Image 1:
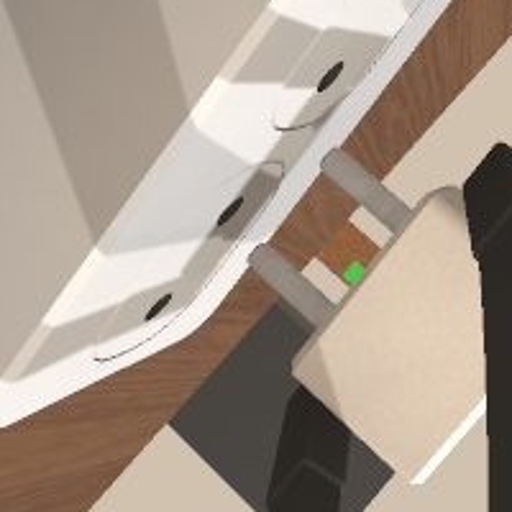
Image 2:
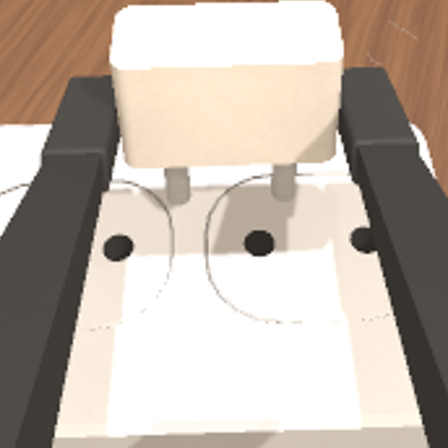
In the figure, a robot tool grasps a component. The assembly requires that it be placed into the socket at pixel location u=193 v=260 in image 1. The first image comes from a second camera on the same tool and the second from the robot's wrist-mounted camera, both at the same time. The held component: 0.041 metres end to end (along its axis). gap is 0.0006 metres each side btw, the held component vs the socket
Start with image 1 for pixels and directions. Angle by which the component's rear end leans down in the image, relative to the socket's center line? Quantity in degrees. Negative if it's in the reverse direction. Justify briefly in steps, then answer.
Tip at (291, 204)
30 mm back along its center line: (441, 338)
If it were straight, that would be at (441, 338)
The difference has a component of 0.0 px down in the image
At about 6.95 px/mm, that's 0.0 / 6.95 = 0.0 mm
Its rear end leans asin(0.0 / 30) = 0° that way
=> 0
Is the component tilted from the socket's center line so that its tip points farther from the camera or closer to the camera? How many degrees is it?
0 deg
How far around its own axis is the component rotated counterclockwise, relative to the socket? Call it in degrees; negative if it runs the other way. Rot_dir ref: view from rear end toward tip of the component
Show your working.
Across its tip, its midline runs from (247, 261) to (336, 145)
Matched to the socket, that would run from (247, 261) to (336, 145)
So it's rolled about 0°
=> 0
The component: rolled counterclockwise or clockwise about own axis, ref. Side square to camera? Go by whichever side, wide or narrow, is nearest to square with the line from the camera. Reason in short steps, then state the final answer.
Across its tip, its midline runs from (247, 261) to (336, 145)
Square to the camera, that would run from (238, 262) to (342, 147)
So it's rolled about 20° counterclockwise
=> counterclockwise
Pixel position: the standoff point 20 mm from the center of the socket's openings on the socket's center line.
(291, 351)
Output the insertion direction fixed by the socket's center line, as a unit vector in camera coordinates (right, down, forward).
[-0.75, -0.63, 0.20]
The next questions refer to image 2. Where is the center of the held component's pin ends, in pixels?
(231, 196)
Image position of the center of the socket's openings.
(312, 241)
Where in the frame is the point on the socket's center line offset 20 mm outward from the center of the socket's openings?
(316, 168)
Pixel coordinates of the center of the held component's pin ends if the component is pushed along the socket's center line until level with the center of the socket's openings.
(231, 213)
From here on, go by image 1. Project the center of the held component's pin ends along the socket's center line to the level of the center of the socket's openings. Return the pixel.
(266, 182)
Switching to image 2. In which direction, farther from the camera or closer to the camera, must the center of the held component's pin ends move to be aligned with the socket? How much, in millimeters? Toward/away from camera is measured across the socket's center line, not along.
closer, 5.6 mm
